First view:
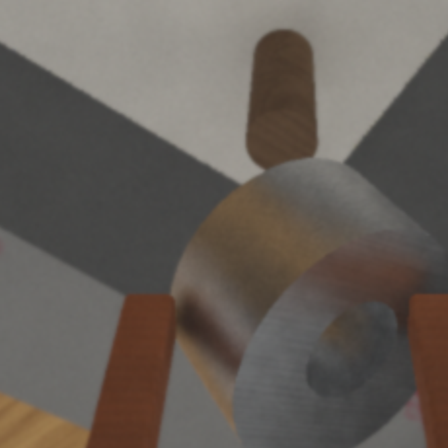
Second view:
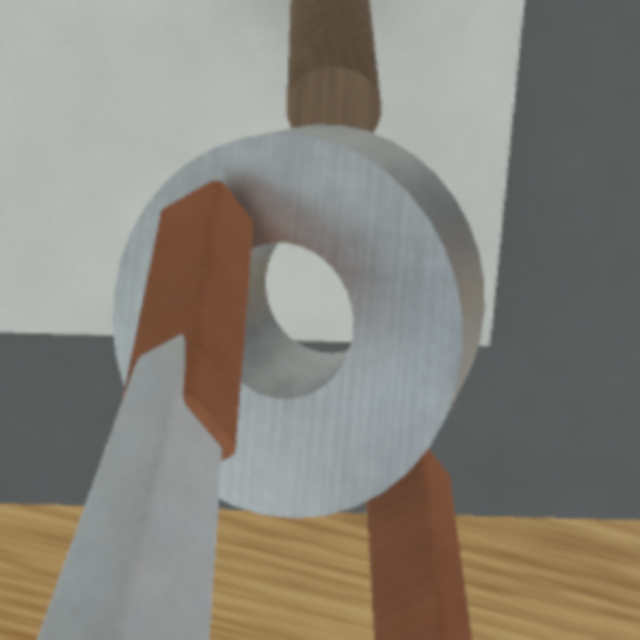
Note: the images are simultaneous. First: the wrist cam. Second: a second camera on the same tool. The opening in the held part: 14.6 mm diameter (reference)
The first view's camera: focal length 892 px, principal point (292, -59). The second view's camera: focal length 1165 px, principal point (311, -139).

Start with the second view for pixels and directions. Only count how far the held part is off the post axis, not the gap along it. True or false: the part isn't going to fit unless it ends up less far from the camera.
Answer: True
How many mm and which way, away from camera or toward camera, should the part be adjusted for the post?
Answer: 1 mm toward the camera.
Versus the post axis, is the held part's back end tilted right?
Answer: no
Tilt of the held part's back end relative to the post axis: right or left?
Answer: left
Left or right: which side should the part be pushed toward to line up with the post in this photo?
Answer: right
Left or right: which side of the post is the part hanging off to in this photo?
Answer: left
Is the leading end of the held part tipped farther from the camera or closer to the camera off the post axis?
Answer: farther
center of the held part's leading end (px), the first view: (279, 265)
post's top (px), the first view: (281, 142)
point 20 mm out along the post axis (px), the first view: (280, 205)
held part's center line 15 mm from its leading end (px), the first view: (336, 330)
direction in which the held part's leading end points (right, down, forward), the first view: [-0.52, -0.30, 0.80]
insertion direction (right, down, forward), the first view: [0.00, -0.31, 0.95]
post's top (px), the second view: (333, 109)
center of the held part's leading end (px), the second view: (327, 285)
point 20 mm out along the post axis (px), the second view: (336, 190)
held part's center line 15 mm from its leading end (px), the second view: (291, 312)
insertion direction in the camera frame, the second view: [0.00, -0.31, 0.95]
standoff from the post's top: 38 mm
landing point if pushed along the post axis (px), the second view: (324, 114)
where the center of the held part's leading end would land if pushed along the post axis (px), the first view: (282, 134)
